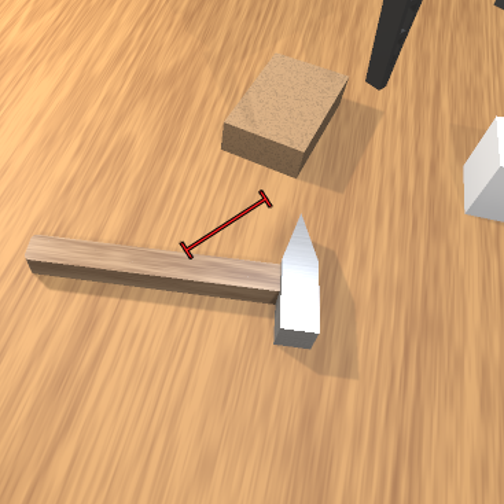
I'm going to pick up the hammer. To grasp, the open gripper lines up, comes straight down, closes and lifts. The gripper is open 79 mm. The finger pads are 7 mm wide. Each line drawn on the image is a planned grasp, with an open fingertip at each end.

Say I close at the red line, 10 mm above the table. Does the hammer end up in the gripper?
No.
